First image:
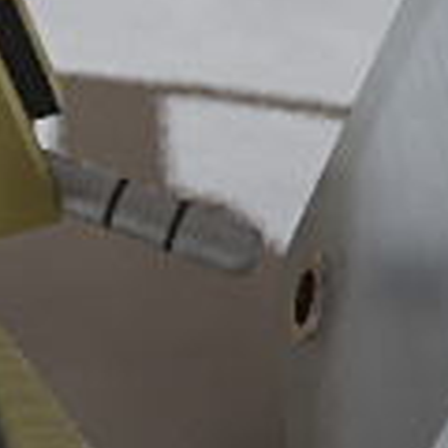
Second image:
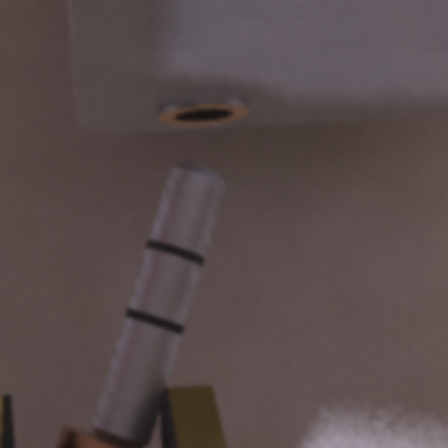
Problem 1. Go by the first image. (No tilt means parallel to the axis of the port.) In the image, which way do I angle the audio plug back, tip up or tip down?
Tip up
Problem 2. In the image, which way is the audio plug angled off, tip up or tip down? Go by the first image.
Tip down
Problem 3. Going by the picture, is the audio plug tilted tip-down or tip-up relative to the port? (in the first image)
tip-down
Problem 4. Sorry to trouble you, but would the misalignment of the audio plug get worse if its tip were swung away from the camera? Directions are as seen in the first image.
No
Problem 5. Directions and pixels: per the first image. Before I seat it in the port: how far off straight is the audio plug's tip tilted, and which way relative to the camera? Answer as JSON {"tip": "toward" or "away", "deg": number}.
{"tip": "toward", "deg": 18}
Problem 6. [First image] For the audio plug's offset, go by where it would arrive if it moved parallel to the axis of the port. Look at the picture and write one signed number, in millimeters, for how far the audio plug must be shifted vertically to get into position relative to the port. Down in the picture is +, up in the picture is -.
+3.8 mm
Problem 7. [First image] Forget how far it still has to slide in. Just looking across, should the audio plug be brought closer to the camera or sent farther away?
farther away
